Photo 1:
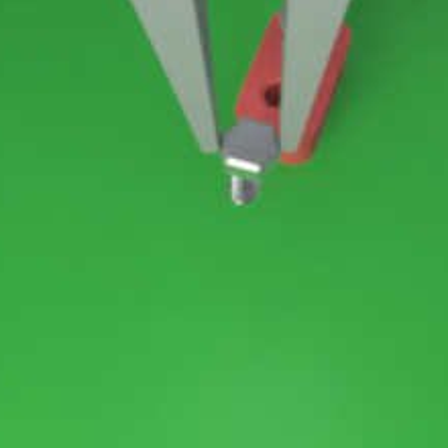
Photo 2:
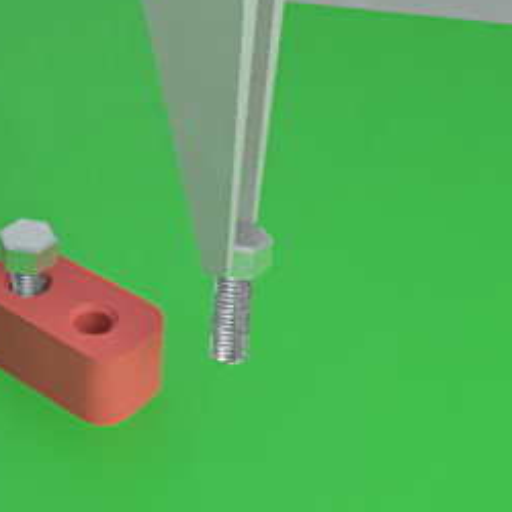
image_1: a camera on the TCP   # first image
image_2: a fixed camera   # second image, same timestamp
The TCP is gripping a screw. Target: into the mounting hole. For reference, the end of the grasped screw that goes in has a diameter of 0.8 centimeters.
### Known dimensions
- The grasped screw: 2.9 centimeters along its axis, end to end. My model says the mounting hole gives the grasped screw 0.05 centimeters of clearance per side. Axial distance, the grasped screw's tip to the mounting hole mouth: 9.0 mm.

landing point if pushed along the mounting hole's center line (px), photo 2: (225, 387)
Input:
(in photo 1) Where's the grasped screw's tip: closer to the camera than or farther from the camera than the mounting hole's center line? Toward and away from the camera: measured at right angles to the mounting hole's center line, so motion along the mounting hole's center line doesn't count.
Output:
closer
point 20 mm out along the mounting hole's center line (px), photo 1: (282, 57)
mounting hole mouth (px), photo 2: (93, 318)
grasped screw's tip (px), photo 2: (228, 354)
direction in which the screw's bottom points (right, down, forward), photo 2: [-0.04, 0.94, 0.34]
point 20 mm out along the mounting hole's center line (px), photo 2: (96, 246)
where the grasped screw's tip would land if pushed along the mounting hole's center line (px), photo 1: (244, 202)
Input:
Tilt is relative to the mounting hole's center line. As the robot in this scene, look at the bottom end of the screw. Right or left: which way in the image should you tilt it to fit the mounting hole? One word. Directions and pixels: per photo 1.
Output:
right
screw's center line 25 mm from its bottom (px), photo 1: (249, 150)
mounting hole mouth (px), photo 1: (280, 93)
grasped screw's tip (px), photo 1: (243, 191)
